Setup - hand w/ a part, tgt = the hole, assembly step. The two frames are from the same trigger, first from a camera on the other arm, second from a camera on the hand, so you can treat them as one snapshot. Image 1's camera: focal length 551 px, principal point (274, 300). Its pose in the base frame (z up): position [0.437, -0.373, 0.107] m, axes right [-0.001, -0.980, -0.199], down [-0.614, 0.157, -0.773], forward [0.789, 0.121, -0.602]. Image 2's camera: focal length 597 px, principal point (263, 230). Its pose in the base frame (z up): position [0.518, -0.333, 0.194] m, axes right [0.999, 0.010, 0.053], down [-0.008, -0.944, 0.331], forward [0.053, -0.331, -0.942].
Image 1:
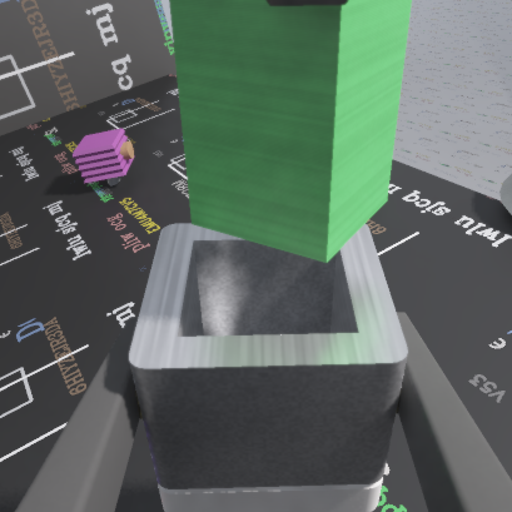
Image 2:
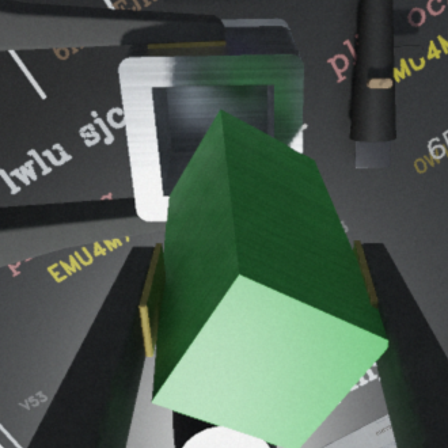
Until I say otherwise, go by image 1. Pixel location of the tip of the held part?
(293, 212)
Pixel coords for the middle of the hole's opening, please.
(266, 281)
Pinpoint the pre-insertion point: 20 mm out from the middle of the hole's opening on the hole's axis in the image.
(265, 173)
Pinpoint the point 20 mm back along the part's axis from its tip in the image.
(295, 89)
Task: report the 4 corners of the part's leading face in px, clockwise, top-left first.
(191, 224), (268, 174), (387, 200), (326, 262)
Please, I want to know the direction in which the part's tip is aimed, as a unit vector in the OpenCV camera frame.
[0.00, 0.82, 0.57]
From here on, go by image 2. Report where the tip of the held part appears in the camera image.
(240, 179)
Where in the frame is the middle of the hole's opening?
(215, 143)
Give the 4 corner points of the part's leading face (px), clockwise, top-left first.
(220, 108), (314, 160), (258, 241), (168, 198)
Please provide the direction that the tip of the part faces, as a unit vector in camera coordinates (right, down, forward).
[-0.10, -0.51, 0.86]
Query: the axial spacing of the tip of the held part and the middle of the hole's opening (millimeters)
10.3
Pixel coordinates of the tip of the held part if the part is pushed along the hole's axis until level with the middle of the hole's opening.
(240, 160)
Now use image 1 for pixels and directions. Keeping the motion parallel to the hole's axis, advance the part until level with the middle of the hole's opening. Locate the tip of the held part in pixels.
(292, 262)
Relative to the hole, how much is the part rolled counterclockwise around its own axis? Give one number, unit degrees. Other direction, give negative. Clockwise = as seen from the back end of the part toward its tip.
-32
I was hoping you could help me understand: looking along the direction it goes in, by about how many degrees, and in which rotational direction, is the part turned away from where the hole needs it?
32° clockwise
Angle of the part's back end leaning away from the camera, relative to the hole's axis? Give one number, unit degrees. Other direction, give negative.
3
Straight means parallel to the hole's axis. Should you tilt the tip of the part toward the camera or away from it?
away
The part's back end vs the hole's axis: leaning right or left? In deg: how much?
0 degrees
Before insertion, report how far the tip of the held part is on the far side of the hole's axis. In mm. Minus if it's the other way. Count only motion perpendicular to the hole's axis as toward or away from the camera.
5.8
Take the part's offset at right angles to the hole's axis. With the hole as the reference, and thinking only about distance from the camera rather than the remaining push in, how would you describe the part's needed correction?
Closer to the camera
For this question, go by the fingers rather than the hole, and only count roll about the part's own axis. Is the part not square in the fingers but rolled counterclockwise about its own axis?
No
